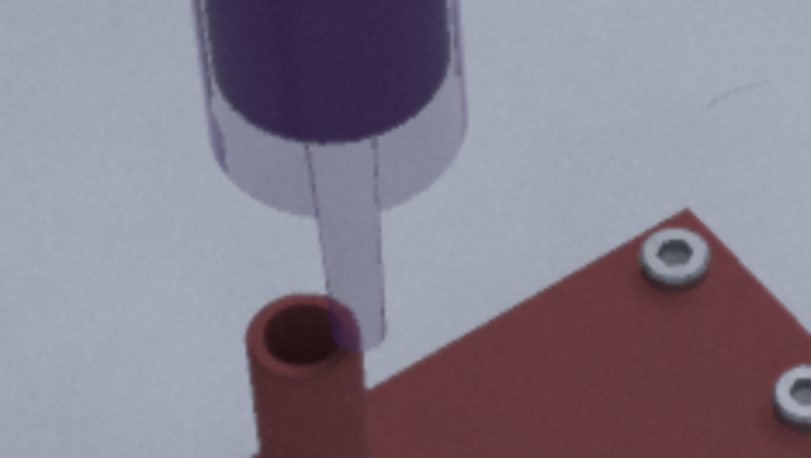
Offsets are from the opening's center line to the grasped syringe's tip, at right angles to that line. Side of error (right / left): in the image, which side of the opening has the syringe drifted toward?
Right
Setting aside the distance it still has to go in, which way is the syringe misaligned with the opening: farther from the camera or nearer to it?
Nearer
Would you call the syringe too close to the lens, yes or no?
Yes
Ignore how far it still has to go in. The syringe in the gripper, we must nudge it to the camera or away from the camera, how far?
Away from the camera, 1.6 mm.
